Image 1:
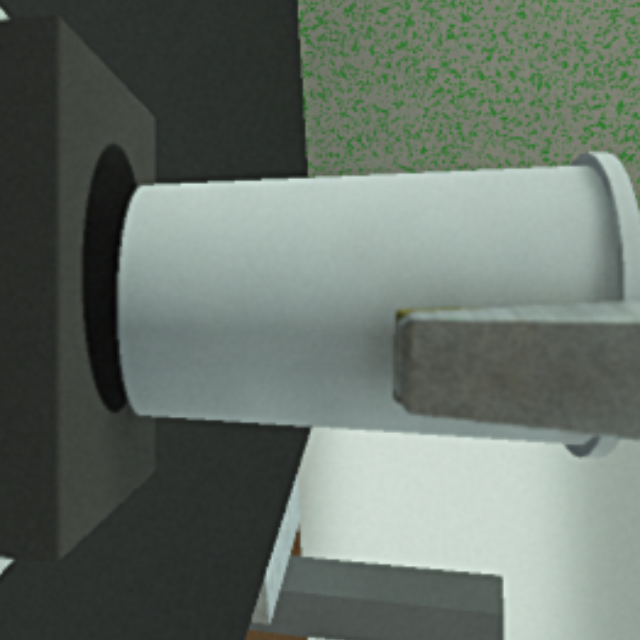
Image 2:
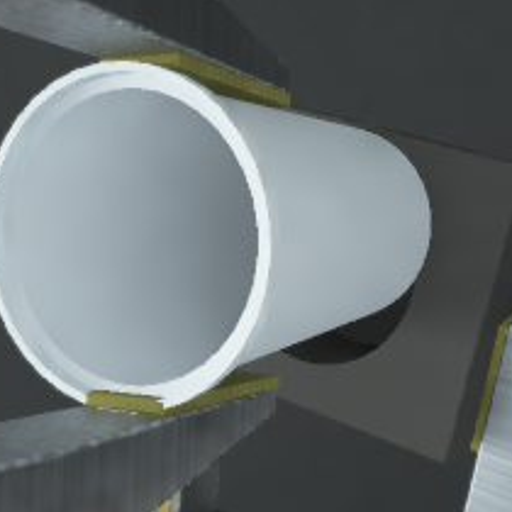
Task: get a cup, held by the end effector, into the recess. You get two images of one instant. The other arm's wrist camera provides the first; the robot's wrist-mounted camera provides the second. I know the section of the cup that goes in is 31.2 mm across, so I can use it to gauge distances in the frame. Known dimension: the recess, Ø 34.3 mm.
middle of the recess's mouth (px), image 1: (118, 278)
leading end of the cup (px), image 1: (145, 300)
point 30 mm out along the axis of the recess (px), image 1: (360, 277)
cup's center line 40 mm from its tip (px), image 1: (455, 304)
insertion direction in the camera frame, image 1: [-0.97, 0.00, 0.23]
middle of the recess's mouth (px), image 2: (320, 263)
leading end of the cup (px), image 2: (340, 223)
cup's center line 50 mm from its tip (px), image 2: (151, 236)
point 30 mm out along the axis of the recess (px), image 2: (221, 278)
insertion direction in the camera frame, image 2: [0.39, -0.05, 0.92]
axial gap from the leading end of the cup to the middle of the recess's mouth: 1.8 mm
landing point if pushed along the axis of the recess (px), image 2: (345, 222)
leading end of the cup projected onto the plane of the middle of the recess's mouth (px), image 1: (132, 300)

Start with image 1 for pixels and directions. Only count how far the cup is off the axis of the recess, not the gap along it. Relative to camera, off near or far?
Far

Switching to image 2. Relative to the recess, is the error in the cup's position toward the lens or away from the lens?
Toward the lens

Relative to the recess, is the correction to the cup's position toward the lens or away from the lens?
Away from the lens
